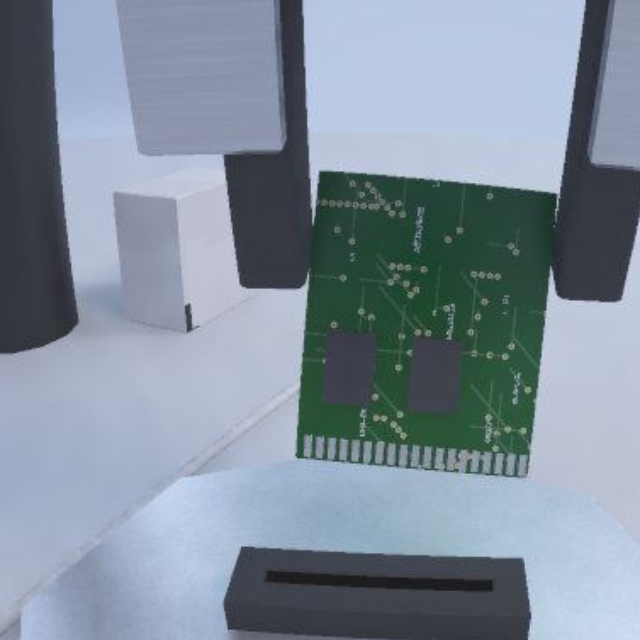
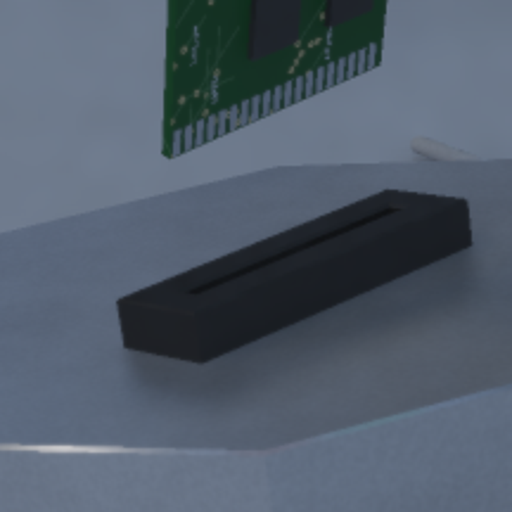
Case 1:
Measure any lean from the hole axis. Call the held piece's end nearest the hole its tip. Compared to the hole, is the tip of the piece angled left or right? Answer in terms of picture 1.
Left.
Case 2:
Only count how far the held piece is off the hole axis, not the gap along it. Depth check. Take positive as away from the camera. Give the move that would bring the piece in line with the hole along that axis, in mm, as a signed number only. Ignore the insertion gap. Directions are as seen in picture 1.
-5
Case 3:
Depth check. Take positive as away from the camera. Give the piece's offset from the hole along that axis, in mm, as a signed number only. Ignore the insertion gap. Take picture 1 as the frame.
+5
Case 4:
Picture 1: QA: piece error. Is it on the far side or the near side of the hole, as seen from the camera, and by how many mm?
Far side, 5 mm
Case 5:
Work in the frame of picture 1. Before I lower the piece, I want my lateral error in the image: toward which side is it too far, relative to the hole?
The right.
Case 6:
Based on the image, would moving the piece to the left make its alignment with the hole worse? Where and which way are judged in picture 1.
No
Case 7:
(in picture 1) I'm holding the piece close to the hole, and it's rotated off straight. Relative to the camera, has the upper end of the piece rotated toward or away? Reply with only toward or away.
away
